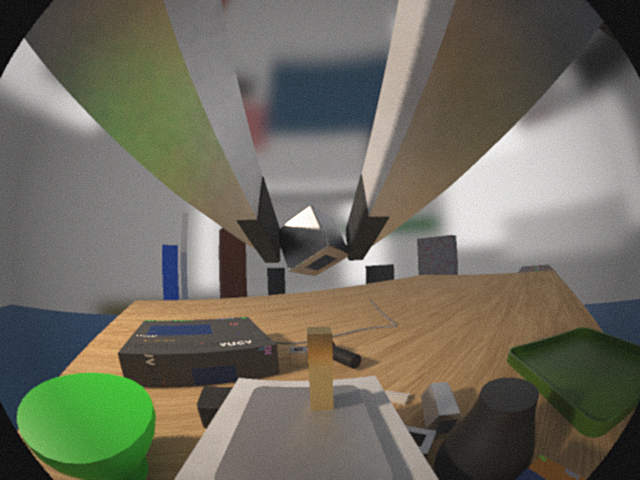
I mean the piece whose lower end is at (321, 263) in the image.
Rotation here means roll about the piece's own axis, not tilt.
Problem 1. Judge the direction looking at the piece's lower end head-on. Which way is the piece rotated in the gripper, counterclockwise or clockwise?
counterclockwise

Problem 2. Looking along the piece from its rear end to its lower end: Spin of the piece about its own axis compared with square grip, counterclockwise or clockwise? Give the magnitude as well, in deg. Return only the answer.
clockwise, 34°
